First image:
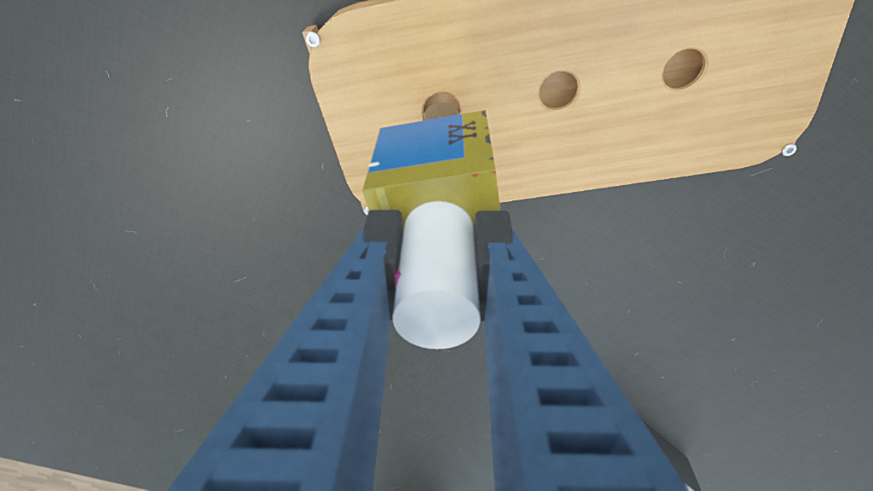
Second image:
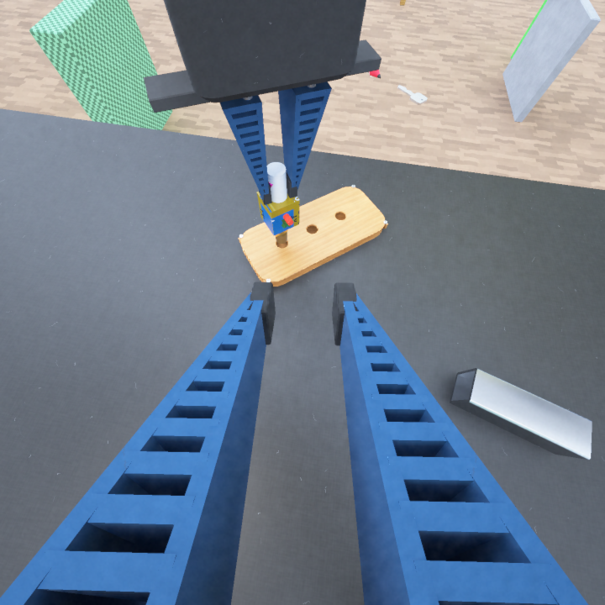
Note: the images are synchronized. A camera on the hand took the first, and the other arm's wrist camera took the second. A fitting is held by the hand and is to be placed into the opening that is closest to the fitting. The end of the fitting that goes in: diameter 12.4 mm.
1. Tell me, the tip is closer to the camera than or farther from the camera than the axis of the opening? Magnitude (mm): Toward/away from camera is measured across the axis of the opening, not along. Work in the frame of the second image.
0 mm

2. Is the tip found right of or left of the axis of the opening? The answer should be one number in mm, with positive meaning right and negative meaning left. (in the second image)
0
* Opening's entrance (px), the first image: [441, 112]
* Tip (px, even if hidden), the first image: [441, 120]
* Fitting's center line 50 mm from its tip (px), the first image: [439, 206]
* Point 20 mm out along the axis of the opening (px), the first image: [441, 138]
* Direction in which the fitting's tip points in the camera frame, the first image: [0.02, -0.62, 0.78]
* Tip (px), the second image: [281, 239]
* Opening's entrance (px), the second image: [281, 243]
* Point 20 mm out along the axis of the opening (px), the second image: [281, 231]
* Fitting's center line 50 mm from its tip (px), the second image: [278, 204]
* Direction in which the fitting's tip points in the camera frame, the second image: [-0.02, 0.39, 0.92]
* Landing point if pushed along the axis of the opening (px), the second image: [282, 243]
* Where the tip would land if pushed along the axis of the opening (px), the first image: [441, 111]

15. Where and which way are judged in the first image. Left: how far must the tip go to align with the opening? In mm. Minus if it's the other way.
0
